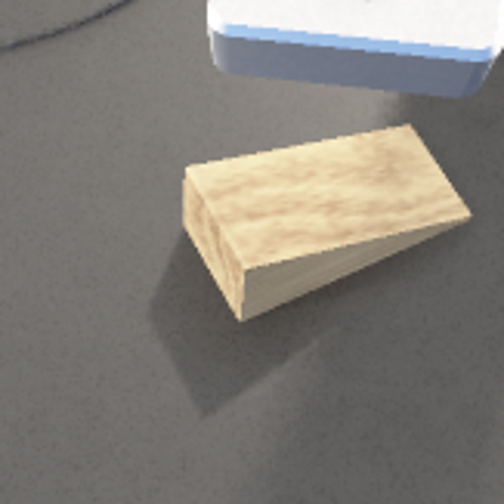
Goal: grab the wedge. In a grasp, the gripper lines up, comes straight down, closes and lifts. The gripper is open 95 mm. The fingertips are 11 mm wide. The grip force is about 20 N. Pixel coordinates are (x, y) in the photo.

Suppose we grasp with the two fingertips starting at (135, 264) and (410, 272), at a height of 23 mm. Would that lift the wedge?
No
